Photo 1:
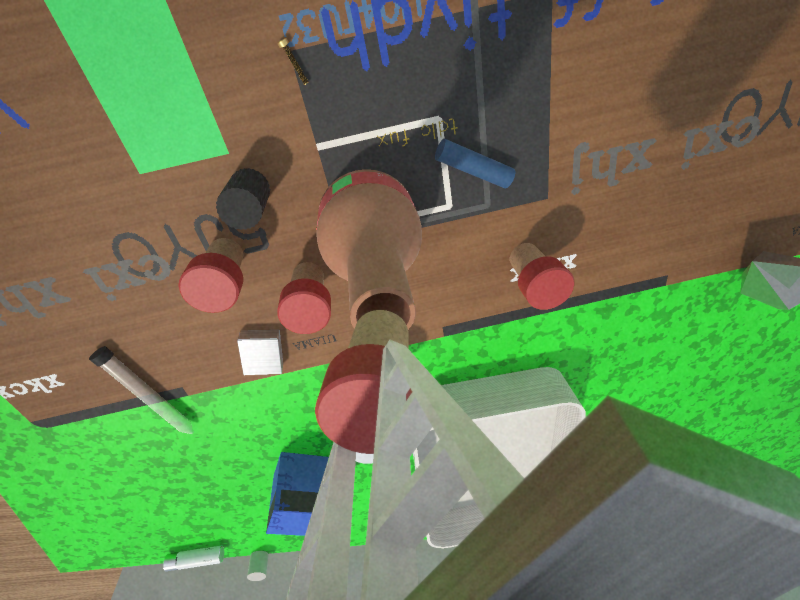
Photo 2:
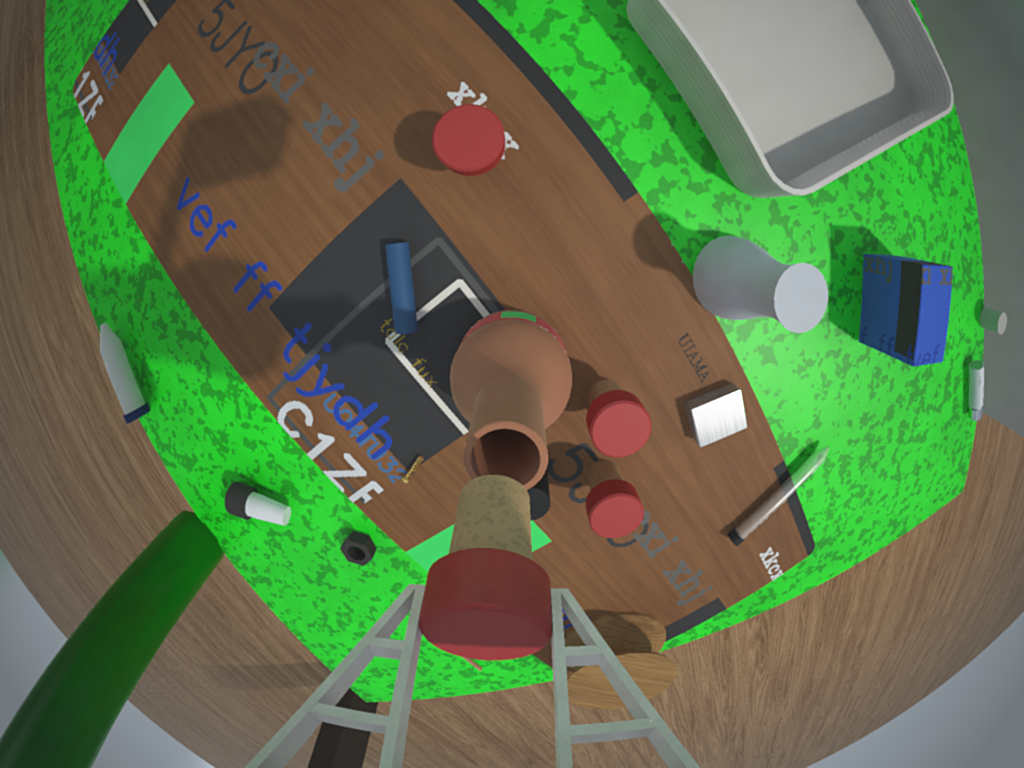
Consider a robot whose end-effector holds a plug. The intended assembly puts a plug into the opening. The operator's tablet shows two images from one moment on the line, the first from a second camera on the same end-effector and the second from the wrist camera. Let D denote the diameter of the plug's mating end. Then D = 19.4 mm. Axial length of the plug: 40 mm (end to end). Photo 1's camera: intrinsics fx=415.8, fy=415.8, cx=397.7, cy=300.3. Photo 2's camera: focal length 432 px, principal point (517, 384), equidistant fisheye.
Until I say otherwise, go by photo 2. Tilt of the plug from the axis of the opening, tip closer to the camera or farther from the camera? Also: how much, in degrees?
closer, 11.8°
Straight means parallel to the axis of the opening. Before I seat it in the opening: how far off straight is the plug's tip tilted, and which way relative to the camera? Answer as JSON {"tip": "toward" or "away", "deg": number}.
{"tip": "toward", "deg": 11.8}
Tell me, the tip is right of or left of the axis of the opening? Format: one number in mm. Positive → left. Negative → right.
+2.0
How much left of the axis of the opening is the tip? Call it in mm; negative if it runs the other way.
+2.0
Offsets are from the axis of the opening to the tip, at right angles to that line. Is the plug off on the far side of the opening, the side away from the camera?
Yes
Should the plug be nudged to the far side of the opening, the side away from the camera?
No
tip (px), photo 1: (381, 333)
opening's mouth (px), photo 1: (383, 315)
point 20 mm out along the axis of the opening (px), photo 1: (389, 351)
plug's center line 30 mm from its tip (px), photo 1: (371, 393)
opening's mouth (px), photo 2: (505, 460)
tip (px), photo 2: (494, 499)
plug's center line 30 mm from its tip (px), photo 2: (487, 598)
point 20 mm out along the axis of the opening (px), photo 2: (502, 500)
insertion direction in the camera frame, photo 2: [0.01, -0.34, 0.94]
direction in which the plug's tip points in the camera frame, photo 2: [0.01, -0.53, 0.85]
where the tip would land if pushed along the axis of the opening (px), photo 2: (497, 470)
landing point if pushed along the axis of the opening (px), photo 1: (377, 308)
